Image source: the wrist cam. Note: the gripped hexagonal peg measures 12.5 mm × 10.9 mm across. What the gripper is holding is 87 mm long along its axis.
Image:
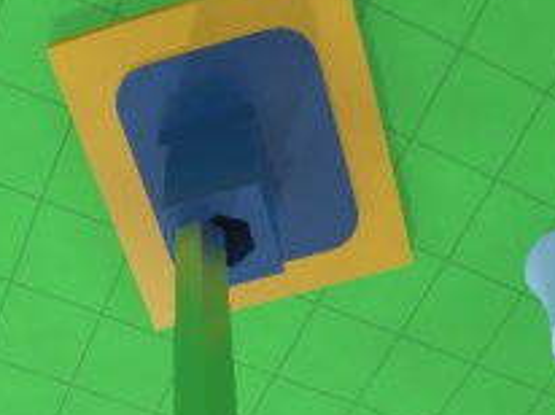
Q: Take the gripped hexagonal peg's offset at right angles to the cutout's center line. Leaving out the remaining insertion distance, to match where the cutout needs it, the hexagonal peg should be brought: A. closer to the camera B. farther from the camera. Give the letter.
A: B
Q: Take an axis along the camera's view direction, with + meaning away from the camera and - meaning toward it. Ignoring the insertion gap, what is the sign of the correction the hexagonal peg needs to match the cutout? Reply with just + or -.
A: +
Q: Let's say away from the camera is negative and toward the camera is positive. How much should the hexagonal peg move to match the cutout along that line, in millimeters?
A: -1.7 mm
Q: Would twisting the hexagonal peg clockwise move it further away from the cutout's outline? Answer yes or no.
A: Yes
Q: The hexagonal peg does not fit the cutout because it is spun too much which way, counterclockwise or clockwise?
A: clockwise
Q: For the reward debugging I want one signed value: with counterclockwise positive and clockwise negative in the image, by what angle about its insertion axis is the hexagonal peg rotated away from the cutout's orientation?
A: -17°
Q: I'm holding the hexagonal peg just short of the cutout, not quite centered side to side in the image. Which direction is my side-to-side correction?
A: Rightward.
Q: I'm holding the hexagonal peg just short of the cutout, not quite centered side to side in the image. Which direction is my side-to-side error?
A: Leftward.
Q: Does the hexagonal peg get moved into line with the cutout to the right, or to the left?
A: right
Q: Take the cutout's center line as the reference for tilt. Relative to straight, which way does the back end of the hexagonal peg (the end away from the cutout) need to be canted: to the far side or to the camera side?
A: Camera side
